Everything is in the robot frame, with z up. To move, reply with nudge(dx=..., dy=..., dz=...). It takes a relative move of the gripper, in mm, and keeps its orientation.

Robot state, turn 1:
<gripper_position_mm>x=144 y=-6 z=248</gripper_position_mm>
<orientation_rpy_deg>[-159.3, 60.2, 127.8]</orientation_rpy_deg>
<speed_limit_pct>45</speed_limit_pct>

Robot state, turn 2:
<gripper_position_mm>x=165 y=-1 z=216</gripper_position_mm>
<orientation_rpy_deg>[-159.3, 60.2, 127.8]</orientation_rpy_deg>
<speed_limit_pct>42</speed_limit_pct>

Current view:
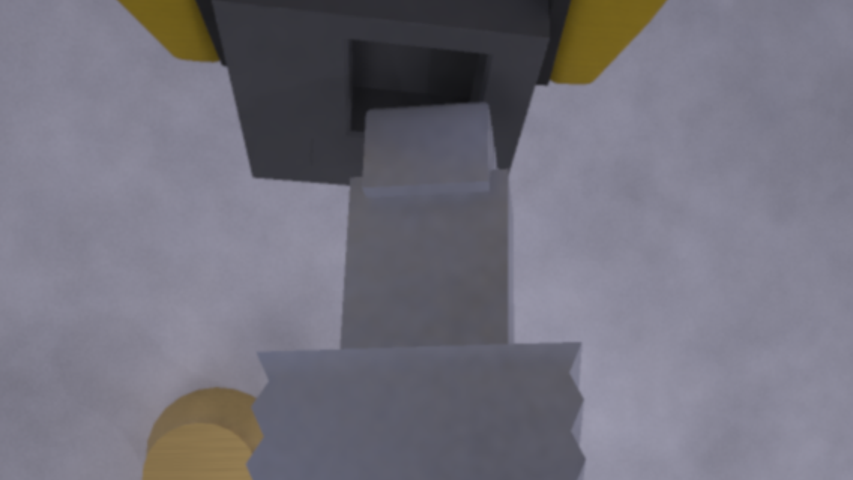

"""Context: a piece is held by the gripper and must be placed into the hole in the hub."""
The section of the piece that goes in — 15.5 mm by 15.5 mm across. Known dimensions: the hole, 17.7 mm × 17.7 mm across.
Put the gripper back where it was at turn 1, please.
nudge(dx=-21, dy=-5, dz=32)
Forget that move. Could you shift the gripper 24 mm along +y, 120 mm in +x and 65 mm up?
nudge(dx=120, dy=24, dz=65)
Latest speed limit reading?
42%
